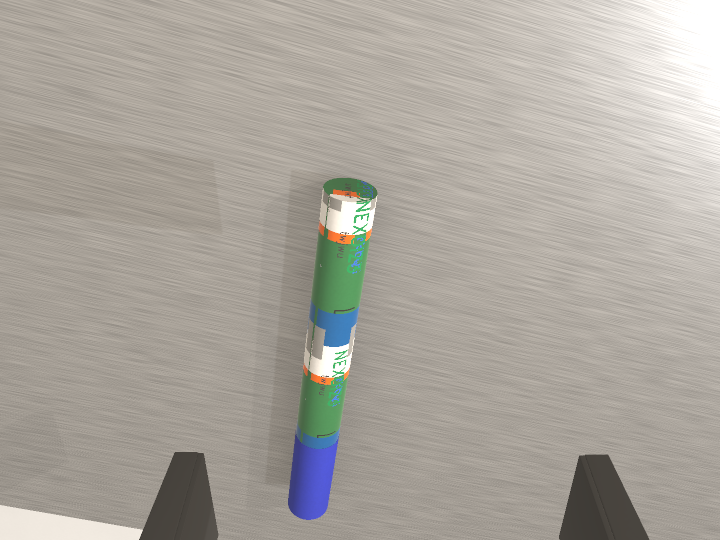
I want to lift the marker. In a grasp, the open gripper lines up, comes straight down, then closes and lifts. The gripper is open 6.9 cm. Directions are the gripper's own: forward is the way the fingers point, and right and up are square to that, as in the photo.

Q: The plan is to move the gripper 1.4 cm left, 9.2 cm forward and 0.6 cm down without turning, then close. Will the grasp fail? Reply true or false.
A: false

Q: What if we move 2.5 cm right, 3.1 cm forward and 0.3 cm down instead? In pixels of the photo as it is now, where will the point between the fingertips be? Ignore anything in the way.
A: (490, 396)

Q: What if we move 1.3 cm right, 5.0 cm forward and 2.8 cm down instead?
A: (430, 416)
